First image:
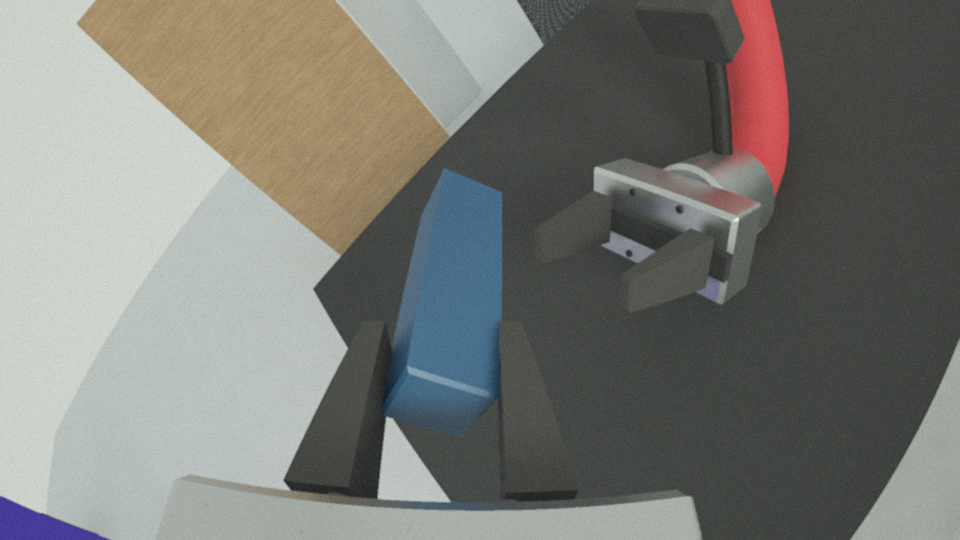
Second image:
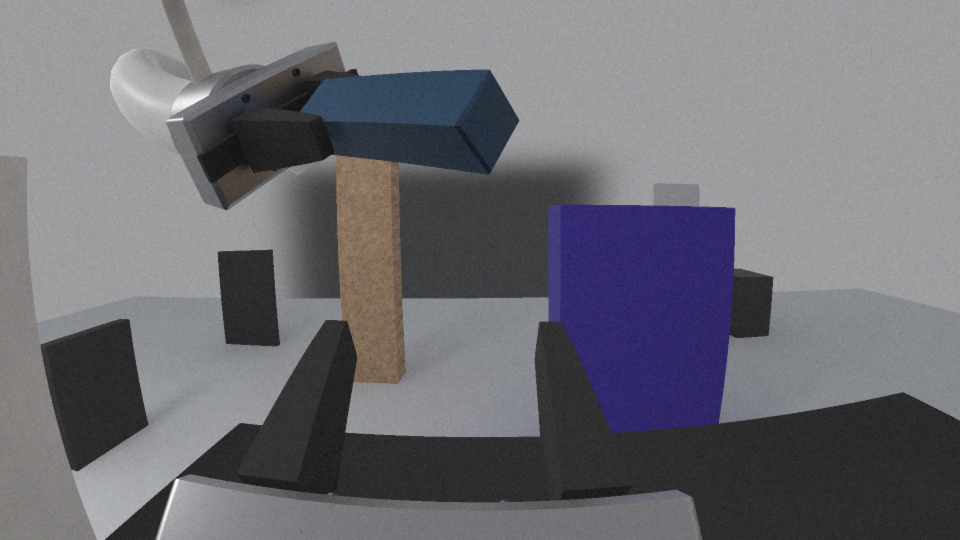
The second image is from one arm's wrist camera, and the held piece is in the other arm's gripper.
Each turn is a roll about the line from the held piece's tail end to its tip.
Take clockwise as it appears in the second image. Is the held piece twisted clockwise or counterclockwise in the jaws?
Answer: counterclockwise
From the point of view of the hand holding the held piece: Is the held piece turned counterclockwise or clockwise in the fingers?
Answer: clockwise
